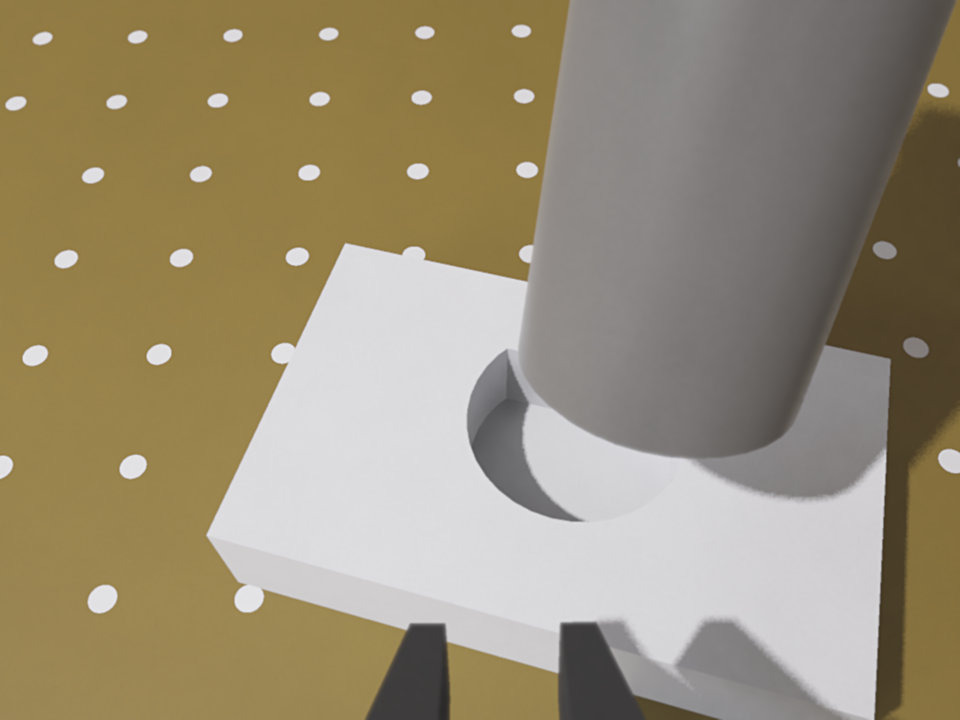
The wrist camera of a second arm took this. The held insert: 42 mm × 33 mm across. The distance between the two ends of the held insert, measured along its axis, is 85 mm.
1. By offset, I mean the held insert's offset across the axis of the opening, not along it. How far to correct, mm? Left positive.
11.4 mm
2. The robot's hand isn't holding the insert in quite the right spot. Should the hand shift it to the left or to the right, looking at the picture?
It should shift it to the left.
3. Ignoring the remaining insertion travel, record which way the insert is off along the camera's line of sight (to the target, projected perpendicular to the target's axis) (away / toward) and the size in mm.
Toward, 13.3 mm
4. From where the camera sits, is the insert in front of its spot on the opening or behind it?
in front
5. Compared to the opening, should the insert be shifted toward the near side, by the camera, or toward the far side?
Toward the far side, 13.3 mm.
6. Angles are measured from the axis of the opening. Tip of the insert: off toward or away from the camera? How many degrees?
Toward, 23°
